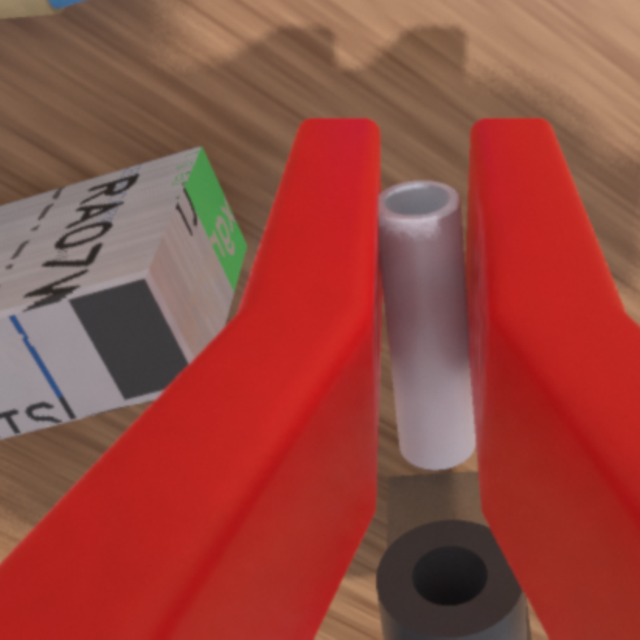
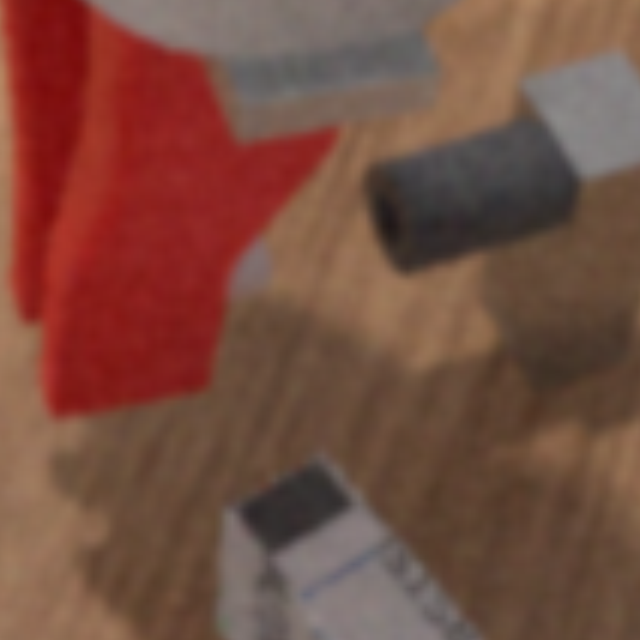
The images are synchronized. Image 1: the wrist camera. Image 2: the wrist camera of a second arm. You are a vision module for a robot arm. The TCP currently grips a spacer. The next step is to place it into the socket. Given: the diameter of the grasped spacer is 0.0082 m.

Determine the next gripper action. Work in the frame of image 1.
It's lined up and straight, so guide it straight in.
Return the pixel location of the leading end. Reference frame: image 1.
(437, 442)
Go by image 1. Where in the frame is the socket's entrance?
(449, 575)
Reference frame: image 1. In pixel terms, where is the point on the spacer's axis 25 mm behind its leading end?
(420, 240)
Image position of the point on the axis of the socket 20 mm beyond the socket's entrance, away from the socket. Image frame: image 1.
(438, 442)
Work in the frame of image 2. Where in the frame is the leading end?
(261, 259)
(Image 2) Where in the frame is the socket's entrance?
(388, 219)
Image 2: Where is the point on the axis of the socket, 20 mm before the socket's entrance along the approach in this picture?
(260, 258)
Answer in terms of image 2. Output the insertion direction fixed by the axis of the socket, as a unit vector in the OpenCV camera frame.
[0.93, -0.26, 0.27]
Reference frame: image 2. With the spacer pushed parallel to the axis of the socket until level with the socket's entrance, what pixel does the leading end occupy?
(388, 220)
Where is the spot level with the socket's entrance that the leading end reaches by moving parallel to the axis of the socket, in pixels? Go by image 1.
(448, 575)
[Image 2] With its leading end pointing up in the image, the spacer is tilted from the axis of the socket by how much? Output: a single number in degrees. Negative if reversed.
0
